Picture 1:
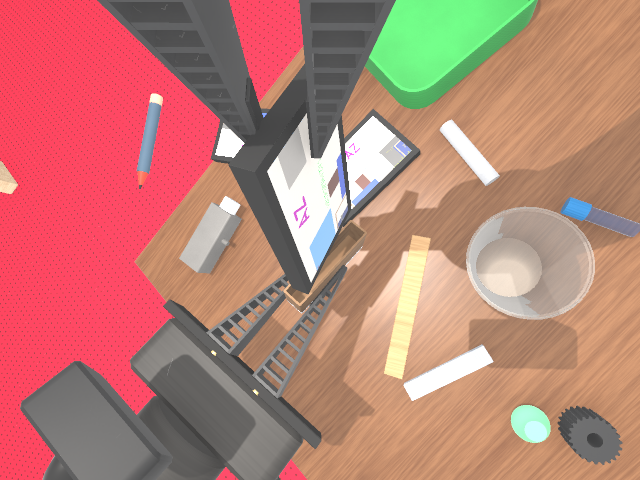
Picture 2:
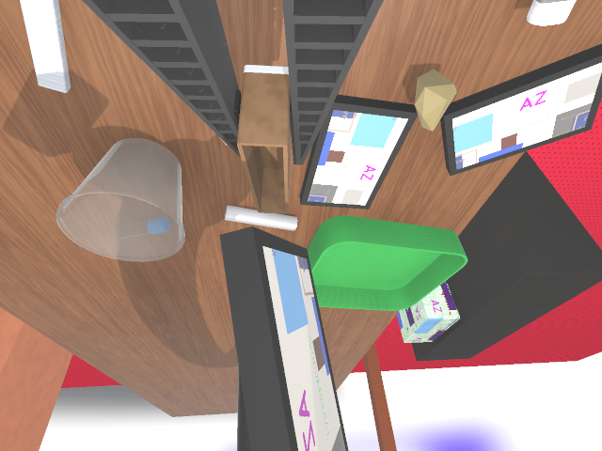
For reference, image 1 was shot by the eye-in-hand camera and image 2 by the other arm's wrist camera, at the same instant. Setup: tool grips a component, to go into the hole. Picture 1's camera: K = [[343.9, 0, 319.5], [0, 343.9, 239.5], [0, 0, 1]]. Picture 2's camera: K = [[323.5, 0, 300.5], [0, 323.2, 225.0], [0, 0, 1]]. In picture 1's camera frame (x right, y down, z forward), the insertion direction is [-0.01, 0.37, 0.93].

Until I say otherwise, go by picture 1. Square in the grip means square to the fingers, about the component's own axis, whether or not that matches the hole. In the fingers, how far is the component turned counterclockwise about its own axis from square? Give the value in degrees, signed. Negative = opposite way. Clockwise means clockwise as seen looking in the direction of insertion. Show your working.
Across its tip, its midline runs from (316, 243) to (331, 248)
Square in the fingers, that would run from (315, 246) to (332, 245)
So it's rolled about 24° clockwise
Final answer: -24
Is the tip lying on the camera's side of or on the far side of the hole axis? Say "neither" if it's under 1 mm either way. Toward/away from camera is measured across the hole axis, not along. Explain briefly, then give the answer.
Picture 1: tip at (323, 246), hole at (326, 260)
Picture 2: tip at (273, 243), hole at (269, 187)
Let g be the gap along the axis, d the offset away from picture 1's camera, and s the offset to the right in picture 1
s ≈ -2.4 mm
In picture 1 it looks 8.4 mm out along the axis: 0.31 g + 0.95 d + 0.02 s = 8.4
In picture 2 it looks 20.0 mm out along the axis: 0.93 g + 0.27 d + 0.25 s = 20.0
Solving: g = 21.6 mm, d = 1.8 mm
Final answer: far side
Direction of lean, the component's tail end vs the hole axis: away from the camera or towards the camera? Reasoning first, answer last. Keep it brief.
Tip at (323, 246)
50 mm back along its center line: (309, 191)
If it were straight, that would be at (325, 206)
The difference has a component of 16.2 px away from the camera
At about 1.95 px/mm, that's 16.2 / 1.95 = 8.3 mm
Its tail end leans asin(8.3 / 50) = 10° that way, so its tip points towards the camera
Final answer: away
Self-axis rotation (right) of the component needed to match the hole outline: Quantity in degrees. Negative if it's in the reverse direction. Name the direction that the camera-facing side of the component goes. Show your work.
Across its tip, its midline runs from (316, 243) to (331, 248)
Matched to the hole, that would run from (317, 241) to (330, 250)
So it's rolled about 17° right
Final answer: -17
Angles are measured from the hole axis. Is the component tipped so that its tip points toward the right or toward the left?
Its tip points toward the right.
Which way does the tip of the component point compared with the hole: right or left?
Right
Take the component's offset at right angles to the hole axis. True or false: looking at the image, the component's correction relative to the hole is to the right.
True
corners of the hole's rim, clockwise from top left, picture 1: (351, 221), (364, 232), (299, 303), (285, 290)
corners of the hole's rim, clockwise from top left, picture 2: (241, 145), (282, 147), (285, 213), (260, 212)
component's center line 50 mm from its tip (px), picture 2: (300, 390)
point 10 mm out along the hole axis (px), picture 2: (267, 212)
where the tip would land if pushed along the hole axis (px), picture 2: (276, 187)
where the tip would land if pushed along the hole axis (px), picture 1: (323, 258)
